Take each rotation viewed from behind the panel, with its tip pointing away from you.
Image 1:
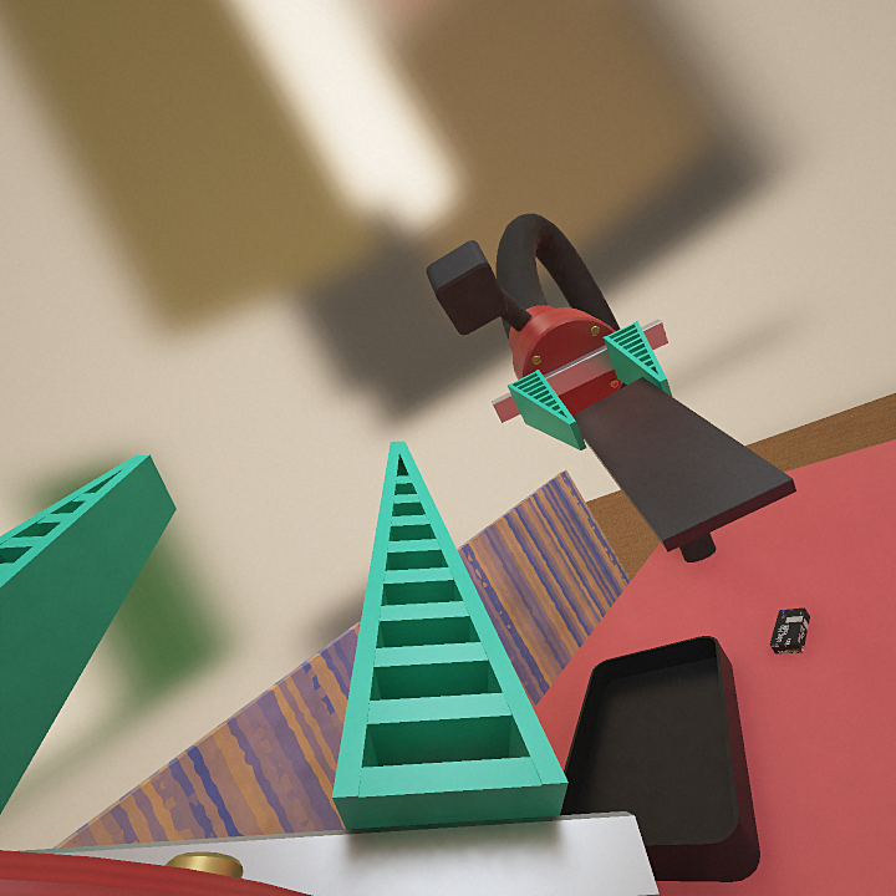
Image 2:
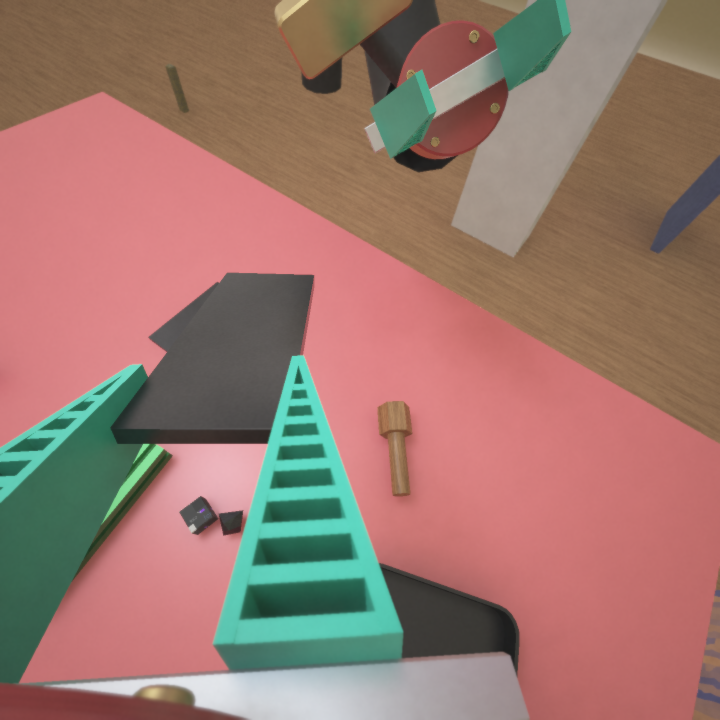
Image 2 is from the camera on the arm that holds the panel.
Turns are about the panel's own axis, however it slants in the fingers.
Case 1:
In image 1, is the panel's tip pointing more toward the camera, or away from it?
toward
